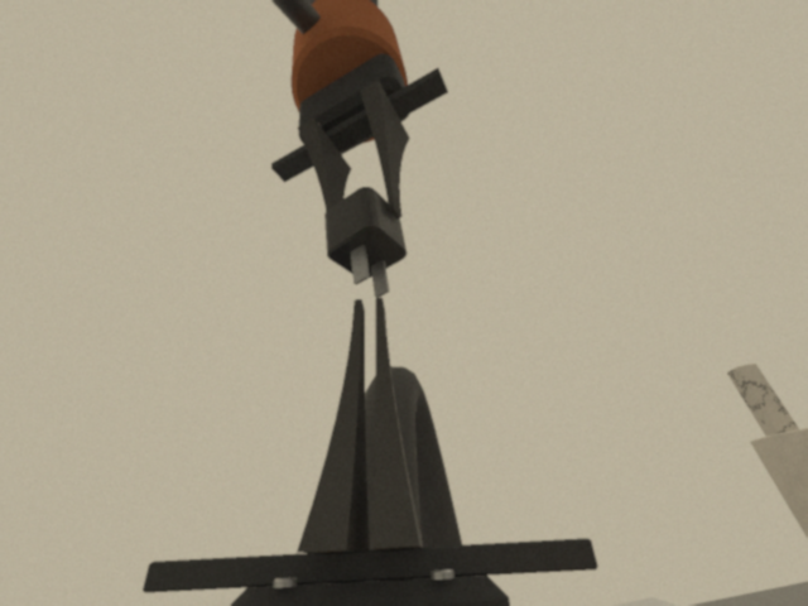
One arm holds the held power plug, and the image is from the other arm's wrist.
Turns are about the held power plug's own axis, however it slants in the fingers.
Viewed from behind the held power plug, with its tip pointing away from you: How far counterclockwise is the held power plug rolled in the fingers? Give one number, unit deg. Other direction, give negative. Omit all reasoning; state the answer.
-8
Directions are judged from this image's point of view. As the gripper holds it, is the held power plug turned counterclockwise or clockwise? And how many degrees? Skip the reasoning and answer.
Counterclockwise, 8°
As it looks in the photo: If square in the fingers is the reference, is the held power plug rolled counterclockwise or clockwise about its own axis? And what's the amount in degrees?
Counterclockwise, 8°
